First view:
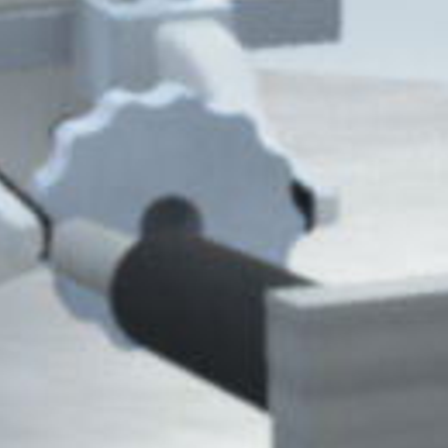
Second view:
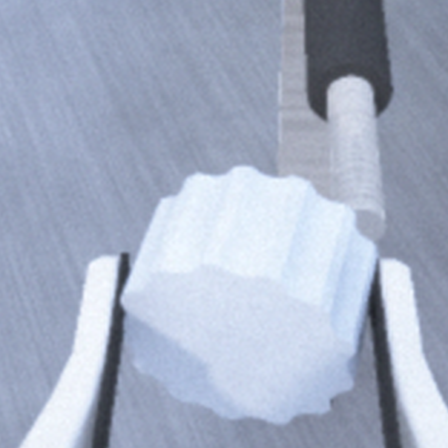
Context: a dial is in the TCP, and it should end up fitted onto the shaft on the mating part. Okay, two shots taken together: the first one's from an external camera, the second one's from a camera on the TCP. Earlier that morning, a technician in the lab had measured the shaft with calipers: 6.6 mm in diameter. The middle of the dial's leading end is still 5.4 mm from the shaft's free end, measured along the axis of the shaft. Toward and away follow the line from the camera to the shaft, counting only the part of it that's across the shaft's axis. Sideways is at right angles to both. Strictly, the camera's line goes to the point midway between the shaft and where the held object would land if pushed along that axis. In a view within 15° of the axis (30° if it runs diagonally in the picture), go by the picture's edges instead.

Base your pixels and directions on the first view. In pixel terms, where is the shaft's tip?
(79, 250)
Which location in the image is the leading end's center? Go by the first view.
(171, 226)
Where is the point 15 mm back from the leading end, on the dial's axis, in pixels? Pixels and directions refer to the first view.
(155, 211)
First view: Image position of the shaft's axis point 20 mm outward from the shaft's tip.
(23, 224)
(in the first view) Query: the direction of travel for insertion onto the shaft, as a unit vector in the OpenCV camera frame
[0.22, 0.19, -0.96]
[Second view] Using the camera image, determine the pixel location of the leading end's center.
(263, 253)
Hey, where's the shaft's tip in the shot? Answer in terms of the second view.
(359, 228)
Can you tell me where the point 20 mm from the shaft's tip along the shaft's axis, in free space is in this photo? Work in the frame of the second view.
(368, 346)
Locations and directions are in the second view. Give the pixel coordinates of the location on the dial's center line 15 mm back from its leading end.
(235, 344)
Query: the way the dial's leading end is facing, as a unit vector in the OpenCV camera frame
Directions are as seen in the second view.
[0.25, -0.75, 0.62]
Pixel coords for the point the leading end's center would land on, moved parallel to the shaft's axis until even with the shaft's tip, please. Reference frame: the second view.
(263, 223)
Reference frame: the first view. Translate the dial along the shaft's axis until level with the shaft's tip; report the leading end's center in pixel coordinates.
(188, 233)
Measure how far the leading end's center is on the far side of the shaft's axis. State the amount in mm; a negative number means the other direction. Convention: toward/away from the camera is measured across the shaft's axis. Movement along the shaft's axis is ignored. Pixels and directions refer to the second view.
-1.5
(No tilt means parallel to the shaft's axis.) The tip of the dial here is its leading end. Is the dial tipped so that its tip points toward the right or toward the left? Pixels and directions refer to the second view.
Its tip points toward the right.
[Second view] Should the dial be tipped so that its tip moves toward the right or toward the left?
Its tip should move toward the left.
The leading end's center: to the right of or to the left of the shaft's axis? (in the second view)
left
